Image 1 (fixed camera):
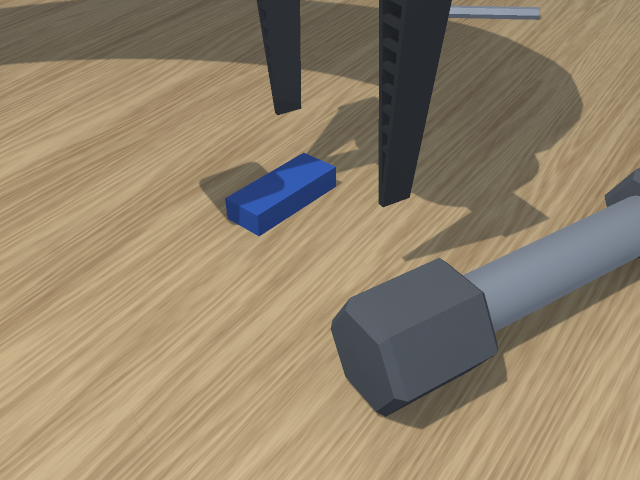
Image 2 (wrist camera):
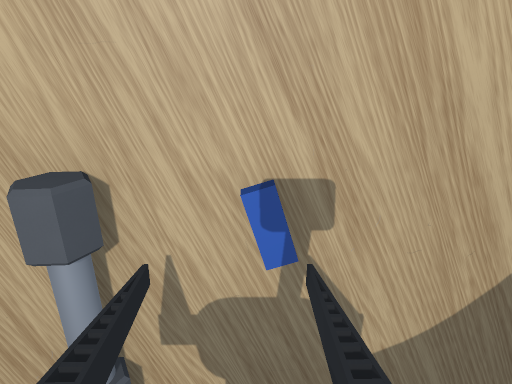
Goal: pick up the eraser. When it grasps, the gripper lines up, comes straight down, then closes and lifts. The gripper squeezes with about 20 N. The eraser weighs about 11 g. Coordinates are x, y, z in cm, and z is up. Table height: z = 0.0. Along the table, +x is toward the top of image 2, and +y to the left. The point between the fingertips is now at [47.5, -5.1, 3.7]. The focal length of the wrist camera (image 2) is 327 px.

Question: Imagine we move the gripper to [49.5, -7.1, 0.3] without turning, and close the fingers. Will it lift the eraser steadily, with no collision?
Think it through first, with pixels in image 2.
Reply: Open fingertips: [193, 216] and [330, 217]
Their height above the table: 0.3 cm
Way in: clear.
The fingers overlap it by 0.9 cm from their tips.
Width at the pads: 2.6 cm
Once gripped, the pads press on it head-on.
Weight: about 11 g
Center of mass: [269, 225], 0.5 cm horizontally from the middle of where it's gripped
The pads can hold that.
Answer: Yes.

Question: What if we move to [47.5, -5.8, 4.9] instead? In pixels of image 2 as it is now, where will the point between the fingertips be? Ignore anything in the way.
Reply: [242, 287]

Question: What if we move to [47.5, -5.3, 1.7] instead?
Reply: [233, 256]

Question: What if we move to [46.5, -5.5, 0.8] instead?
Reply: [238, 262]
